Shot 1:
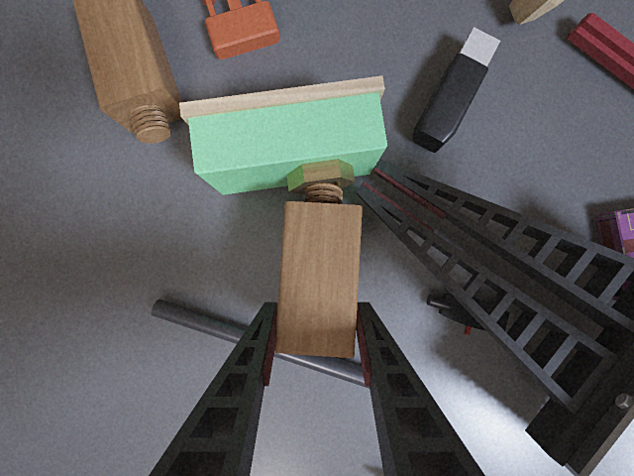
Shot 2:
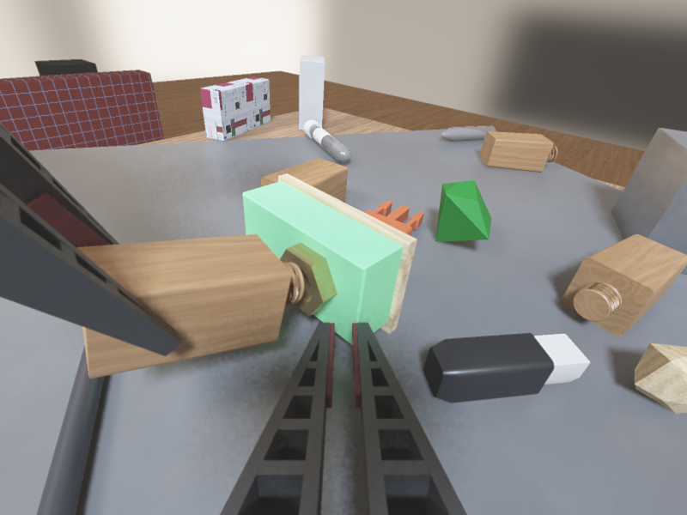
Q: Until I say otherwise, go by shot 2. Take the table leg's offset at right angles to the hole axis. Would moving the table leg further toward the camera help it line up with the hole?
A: No

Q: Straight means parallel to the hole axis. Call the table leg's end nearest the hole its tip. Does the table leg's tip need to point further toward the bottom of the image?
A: No

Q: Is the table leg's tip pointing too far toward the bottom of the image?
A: Yes

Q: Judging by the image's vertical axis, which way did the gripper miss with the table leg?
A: Up

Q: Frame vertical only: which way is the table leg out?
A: Toward the top
